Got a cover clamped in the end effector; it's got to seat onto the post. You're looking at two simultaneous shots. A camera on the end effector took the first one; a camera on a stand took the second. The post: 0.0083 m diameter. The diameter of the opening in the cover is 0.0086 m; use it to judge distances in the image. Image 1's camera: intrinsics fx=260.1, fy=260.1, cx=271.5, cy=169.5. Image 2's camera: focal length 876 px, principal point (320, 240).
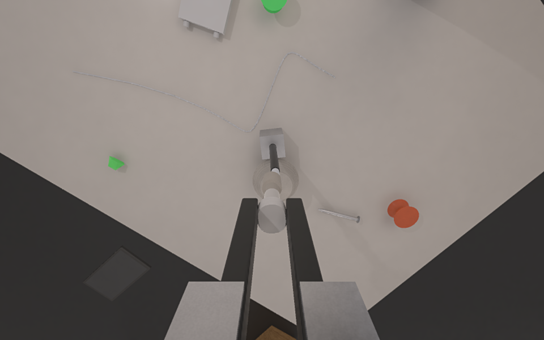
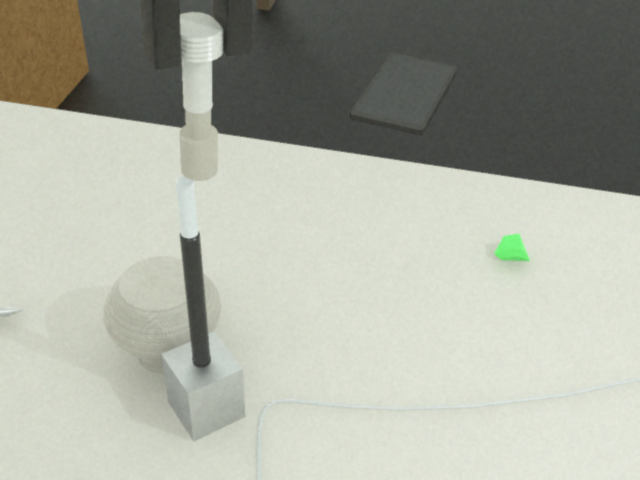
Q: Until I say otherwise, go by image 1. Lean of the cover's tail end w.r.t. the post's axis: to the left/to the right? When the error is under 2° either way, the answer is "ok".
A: ok
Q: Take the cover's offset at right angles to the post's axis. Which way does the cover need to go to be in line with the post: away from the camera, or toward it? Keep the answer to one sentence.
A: It needs to go away from the camera.
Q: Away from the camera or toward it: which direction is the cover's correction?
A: Away from the camera.
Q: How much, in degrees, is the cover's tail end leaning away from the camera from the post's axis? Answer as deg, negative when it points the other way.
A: -3
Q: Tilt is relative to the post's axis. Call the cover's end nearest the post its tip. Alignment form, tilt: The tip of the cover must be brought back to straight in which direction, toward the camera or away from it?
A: The tip must be brought back 3° toward the camera.
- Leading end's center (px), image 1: (271, 180)
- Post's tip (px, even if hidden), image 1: (276, 184)
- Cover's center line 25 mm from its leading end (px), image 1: (271, 190)
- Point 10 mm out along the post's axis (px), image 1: (277, 188)
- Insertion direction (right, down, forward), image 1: [-0.03, -0.37, 0.93]
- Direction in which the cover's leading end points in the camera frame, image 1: [0.00, -0.31, 0.95]
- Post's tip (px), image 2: (184, 180)
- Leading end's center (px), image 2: (199, 169)
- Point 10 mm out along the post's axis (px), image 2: (182, 162)
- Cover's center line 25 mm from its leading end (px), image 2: (198, 124)
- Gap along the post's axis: 10 mm
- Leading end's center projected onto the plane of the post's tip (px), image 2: (200, 187)
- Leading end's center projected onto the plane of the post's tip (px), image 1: (271, 175)
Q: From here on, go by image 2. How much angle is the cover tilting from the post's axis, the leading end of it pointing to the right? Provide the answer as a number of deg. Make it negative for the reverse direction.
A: -3
